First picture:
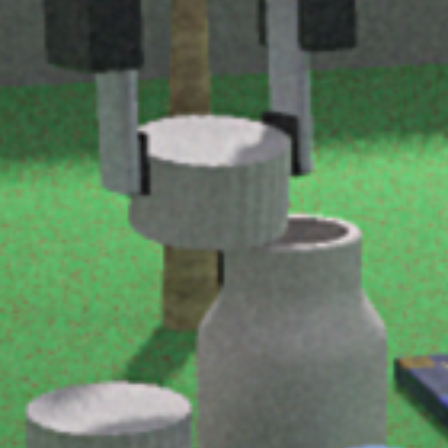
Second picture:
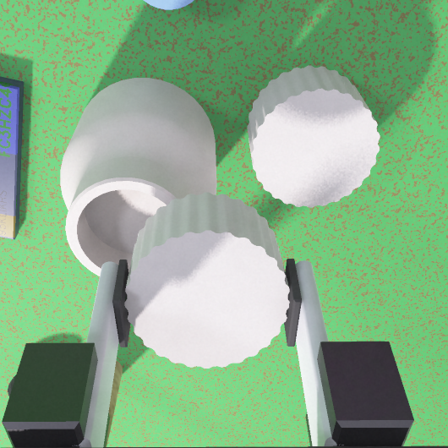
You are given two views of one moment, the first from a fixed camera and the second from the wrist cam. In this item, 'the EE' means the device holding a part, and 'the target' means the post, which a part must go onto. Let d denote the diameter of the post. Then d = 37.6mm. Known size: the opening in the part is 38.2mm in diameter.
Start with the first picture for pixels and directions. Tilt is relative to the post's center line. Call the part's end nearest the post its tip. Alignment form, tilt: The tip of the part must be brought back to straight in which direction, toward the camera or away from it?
The tip must be brought back 5.6° toward the camera.
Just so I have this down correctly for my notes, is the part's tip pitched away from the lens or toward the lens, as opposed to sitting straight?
Away
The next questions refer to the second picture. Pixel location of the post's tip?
(129, 236)
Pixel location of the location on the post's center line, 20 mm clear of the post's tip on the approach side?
(121, 277)
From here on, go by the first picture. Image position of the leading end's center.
(208, 222)
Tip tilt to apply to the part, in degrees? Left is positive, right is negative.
-2.3°
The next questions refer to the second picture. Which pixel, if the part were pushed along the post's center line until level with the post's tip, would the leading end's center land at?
(206, 253)
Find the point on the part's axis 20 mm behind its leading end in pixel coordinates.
(207, 297)
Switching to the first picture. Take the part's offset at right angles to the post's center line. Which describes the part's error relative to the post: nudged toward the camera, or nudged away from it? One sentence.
It's nudged toward the camera.
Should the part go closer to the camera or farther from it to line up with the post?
Farther
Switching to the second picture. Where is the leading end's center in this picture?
(206, 260)
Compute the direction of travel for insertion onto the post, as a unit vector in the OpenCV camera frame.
[0.00, -0.61, 0.79]
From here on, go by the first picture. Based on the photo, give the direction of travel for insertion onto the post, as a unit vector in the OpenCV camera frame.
[-0.01, 0.98, 0.19]
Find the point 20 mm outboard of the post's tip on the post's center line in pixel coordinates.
(292, 159)
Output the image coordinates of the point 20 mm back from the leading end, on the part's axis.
(210, 152)
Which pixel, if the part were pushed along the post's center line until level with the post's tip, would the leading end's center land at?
(208, 235)
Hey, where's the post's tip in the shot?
(292, 230)
